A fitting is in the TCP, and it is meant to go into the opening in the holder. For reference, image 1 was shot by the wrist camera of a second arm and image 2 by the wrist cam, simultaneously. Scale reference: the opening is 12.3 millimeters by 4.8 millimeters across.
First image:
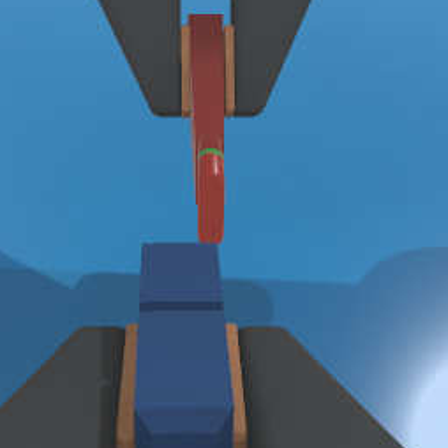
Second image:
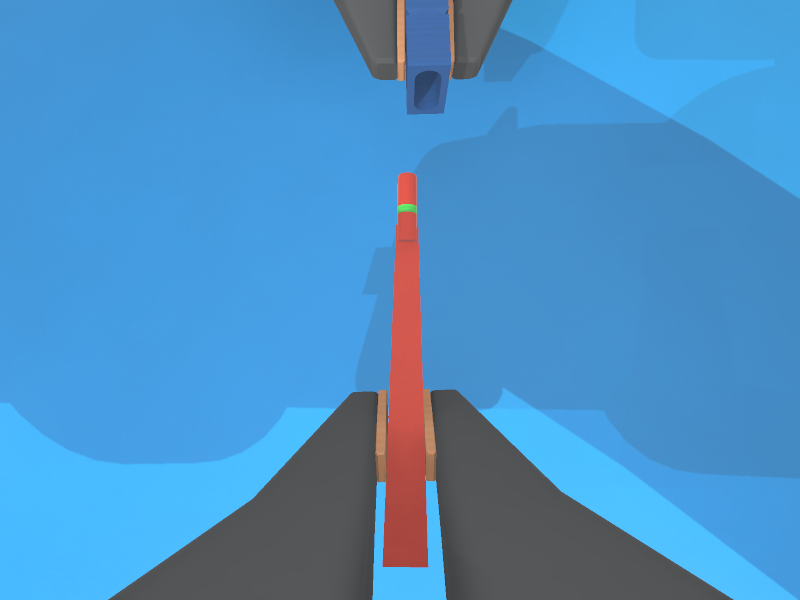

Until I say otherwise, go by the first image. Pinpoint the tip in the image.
(211, 211)
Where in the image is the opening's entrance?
(179, 304)
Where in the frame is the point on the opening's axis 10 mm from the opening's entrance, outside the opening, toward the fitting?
(178, 251)
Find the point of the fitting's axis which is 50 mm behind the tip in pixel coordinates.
(205, 70)
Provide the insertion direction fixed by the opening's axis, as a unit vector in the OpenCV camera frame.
[0.02, 0.44, -0.90]
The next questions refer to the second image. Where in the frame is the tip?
(407, 184)
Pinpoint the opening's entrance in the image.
(427, 91)
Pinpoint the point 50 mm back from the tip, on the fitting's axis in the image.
(405, 476)
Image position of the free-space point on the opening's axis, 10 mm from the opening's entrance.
(428, 142)
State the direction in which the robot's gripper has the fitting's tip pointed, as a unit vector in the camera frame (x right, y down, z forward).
[0.01, -0.99, 0.16]
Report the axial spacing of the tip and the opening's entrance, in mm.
18 mm
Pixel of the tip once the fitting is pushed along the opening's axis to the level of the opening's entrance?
(404, 91)
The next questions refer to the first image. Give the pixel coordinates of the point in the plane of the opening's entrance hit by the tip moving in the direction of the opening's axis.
(220, 300)
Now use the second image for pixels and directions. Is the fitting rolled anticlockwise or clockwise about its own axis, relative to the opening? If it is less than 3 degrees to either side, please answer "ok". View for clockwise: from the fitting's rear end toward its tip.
ok
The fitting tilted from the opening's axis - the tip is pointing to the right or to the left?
Right
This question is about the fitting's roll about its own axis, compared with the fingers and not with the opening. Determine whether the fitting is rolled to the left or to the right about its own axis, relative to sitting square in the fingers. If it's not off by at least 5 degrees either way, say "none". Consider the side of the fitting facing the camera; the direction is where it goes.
none
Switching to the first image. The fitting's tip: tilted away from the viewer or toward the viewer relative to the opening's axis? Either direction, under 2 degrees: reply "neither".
neither
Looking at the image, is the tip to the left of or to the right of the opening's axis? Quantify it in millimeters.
Right, 4 mm
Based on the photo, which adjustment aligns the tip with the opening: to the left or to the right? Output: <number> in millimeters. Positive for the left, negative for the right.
4
